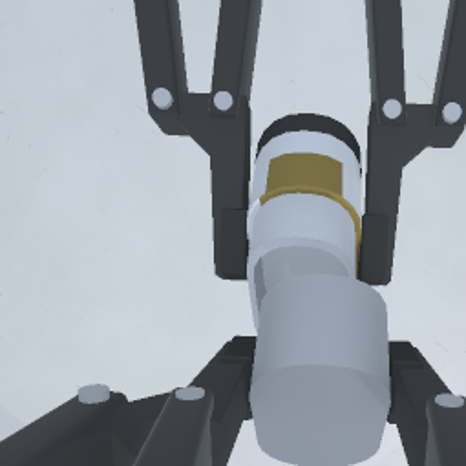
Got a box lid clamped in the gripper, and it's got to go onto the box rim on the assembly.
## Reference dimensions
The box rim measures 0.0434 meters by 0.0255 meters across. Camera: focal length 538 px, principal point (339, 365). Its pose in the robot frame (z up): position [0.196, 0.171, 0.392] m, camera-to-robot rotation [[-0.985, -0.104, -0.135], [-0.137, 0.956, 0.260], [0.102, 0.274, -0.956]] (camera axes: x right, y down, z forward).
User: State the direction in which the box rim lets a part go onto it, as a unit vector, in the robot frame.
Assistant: [0.00, -0.65, -0.76]

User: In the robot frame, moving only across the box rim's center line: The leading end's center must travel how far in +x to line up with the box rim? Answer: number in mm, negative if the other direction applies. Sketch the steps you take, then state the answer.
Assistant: Move right ≈ -5.7 mm, along [-1.00, -0.07, 0.06]
Move away from the camera ≈ 0.1 mm, along [-0.10, 0.76, -0.65]
x: -5.7 × -1.0 + 0.1 × -0.1 = 5.7 mm
So: 5.7

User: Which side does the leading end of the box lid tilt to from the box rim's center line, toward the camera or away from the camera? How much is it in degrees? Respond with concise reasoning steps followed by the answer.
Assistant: Leading end at (323, 340)
20 mm back along its center line: (320, 414)
If it were straight, that would be at (320, 414)
The difference has a component of 0.1 px away from the camera
At about 2.22 px/mm, that's 0.1 / 2.22 = 0.0 mm
Its tail end leans asin(0.0 / 20) = 0° that way
So: 0°

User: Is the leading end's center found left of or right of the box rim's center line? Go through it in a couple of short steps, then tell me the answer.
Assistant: Leading end at (323, 340), box rim at (301, 302)
Gap along the axis ≈ 11.4 mm
Pushed straight on, it lands at (324, 303)
Its miss has a component of 22.7 px right
Scale that way ≈ 4.0 px/mm
Offset = 22.7 / 4.0 = 5.7 mm
So: Right

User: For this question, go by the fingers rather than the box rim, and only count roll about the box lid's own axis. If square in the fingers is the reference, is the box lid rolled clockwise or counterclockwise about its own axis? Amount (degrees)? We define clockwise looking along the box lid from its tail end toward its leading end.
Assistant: 0°

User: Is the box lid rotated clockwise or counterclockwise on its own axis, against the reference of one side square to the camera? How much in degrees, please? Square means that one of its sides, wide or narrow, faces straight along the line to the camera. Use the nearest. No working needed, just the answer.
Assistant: 0°

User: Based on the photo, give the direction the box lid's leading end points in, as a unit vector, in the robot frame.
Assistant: [-0.01, -0.65, -0.76]

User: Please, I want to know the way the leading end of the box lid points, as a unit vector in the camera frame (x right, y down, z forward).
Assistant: [0.02, -0.83, 0.56]

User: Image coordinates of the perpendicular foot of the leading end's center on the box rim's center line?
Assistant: (299, 339)
